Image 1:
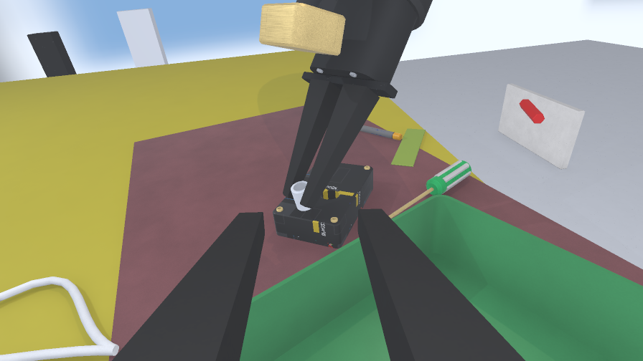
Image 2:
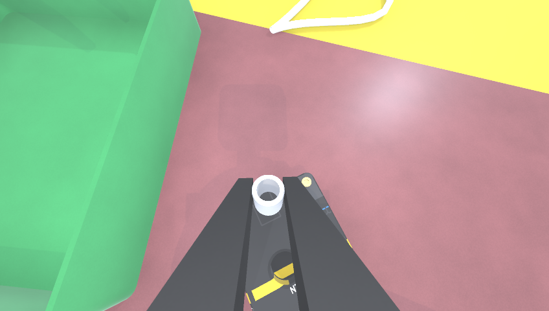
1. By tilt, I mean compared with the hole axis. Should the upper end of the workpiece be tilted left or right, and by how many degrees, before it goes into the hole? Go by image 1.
Right, 9 degrees

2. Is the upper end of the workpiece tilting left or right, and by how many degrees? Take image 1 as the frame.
Left, 9 degrees

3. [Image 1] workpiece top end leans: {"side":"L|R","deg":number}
{"side":"L","deg":9}

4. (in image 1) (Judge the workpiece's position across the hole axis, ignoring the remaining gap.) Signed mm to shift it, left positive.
-21 mm

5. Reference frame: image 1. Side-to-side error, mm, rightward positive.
-21 mm

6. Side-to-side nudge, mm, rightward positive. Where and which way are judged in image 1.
21 mm

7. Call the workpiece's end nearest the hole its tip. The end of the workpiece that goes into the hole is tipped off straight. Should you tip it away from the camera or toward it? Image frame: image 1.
toward

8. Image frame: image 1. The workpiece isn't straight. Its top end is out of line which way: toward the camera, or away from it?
toward

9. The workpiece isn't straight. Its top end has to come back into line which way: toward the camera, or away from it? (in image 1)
away

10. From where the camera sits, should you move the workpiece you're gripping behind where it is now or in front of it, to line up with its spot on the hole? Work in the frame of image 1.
Behind
